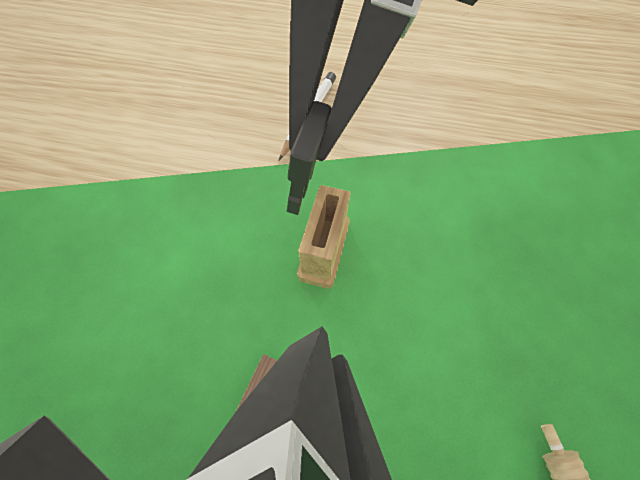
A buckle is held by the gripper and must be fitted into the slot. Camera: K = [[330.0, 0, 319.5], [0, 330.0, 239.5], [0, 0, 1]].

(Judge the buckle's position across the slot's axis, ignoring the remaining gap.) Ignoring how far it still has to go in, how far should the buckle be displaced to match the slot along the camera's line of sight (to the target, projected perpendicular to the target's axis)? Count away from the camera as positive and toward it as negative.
-15 mm
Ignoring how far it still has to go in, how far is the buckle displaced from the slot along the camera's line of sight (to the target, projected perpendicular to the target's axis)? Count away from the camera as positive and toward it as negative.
+15 mm
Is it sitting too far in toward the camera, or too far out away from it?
Too far out away from it
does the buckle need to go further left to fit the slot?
no
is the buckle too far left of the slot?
yes
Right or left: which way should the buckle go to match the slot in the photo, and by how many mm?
Right, 13 mm
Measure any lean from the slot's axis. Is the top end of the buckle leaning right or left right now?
Right
